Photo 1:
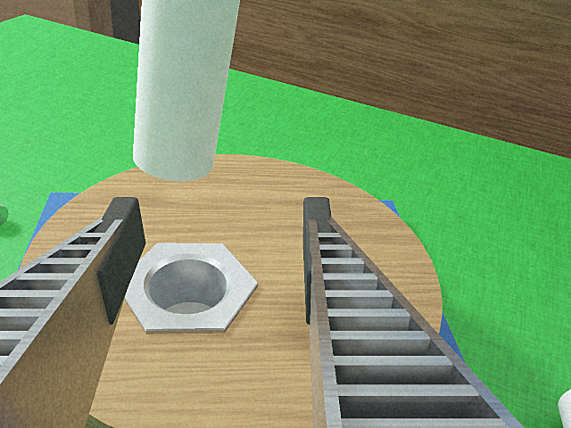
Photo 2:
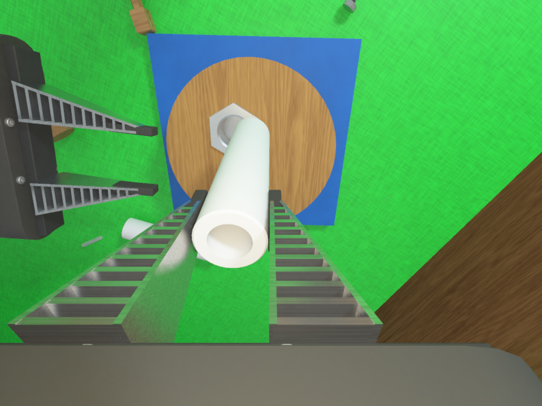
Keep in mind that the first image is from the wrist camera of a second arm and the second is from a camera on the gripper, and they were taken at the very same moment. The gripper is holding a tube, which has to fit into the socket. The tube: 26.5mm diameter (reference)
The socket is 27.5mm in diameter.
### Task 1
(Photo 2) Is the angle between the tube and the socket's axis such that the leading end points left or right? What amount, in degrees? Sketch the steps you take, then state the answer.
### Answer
Leading end at (251, 135)
50 mm back along its center line: (246, 162)
If it were straight, that would be at (244, 152)
The difference has a component of 1.5 px right
At about 1.75 px/mm, that's 1.5 / 1.75 = 0.9 mm
Its back end leans asin(0.9 / 50) = 1° that way, so its leading end points left
=> Left, 1°
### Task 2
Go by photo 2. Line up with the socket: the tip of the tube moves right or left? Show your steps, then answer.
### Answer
Leading end at (251, 135), socket at (234, 132)
Gap along the axis ≈ 38.9 mm
Pushed straight in, it lands at (255, 127)
Its miss has a component of 21.4 px right
Scale that way ≈ 1.13 px/mm
Offset = 21.4 / 1.13 = 18.9 mm
=> Left
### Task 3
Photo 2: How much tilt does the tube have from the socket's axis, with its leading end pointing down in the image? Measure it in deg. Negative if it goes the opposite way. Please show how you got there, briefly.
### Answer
Leading end at (251, 135)
50 mm back along its center line: (246, 162)
If it were straight, that would be at (244, 152)
The difference has a component of 10.3 px down in the image
At about 1.72 px/mm, that's 10.3 / 1.72 = 6.0 mm
Its back end leans asin(6.0 / 50) = 7° that way, so its leading end points up in the image
=> -7
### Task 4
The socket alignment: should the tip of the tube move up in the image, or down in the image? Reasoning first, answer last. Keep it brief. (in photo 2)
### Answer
Leading end at (251, 135), socket at (234, 132)
Gap along the axis ≈ 38.9 mm
Pushed straight in, it lands at (255, 127)
Its miss has a component of 5.3 px up in the image
Scale that way ≈ 1.16 px/mm
Offset = 5.3 / 1.16 = 4.6 mm
=> Down
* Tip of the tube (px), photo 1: (173, 159)
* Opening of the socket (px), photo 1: (188, 282)
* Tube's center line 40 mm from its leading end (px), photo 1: (186, 41)
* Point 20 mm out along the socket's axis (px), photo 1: (187, 238)
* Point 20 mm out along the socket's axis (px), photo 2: (230, 137)
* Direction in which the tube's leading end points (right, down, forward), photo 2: [0.00, -0.53, 0.85]
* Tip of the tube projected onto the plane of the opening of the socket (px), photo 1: (176, 247)
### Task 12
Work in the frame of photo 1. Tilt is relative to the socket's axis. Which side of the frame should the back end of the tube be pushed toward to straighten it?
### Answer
Left
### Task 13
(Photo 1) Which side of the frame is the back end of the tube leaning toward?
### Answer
Right
